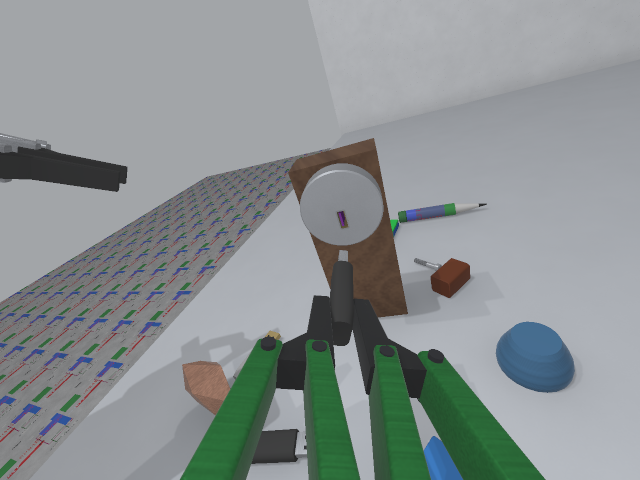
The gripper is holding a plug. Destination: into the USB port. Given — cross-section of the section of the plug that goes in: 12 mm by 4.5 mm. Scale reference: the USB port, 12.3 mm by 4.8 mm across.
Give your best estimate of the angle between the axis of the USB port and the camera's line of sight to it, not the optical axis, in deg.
28 degrees
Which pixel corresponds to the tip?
[342, 259]
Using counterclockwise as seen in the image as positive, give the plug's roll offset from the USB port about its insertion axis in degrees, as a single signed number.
-22
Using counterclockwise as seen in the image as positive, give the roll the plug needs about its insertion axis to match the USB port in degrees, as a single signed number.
22
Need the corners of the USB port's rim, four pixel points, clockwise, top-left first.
[336, 212], [344, 210], [348, 227], [341, 228]
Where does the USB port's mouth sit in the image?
[342, 219]
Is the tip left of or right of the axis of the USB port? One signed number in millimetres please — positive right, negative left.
1.8
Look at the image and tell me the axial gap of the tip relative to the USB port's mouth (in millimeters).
35.2 mm
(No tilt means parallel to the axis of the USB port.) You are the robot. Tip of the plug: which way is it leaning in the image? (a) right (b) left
b
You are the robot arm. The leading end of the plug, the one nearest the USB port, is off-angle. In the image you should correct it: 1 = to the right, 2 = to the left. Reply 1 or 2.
1
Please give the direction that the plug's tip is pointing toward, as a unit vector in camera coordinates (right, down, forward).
[0.09, -0.52, 0.85]
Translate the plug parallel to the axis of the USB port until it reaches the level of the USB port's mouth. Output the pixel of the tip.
[344, 227]
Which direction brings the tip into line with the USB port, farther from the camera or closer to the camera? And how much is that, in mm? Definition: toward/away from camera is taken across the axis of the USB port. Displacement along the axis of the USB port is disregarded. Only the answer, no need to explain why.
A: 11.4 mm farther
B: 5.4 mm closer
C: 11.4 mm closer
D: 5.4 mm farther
B
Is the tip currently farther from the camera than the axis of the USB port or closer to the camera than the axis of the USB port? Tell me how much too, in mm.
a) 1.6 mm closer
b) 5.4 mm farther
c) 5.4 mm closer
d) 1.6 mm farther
b
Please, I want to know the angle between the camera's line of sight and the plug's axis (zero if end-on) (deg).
36 degrees
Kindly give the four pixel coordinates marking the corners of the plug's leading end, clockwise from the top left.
[339, 249], [348, 250], [344, 268], [336, 267]
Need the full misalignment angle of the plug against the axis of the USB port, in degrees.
2 degrees
